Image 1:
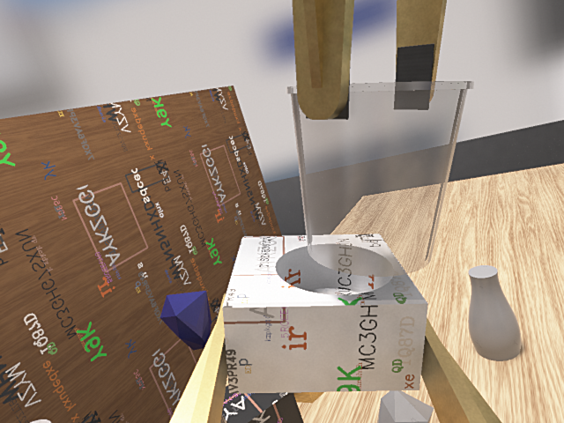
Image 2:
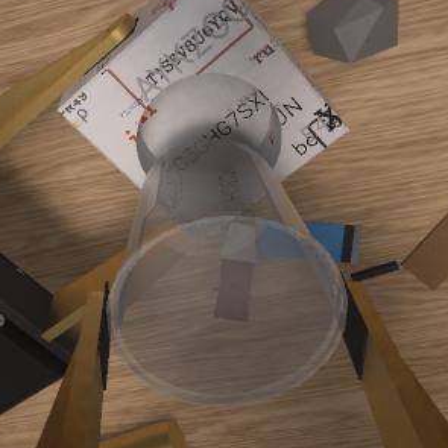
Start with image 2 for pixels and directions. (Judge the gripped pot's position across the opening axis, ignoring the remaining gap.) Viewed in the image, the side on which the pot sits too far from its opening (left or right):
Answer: Left
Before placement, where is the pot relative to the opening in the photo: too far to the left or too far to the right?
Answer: It's too far to the left.
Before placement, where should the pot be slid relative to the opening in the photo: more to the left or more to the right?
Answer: It should be slid more to the right.
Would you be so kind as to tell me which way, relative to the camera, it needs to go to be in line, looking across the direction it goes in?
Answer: Toward the camera
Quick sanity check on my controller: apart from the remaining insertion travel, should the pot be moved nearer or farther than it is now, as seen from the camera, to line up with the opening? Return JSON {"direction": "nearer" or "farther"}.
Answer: {"direction": "nearer"}
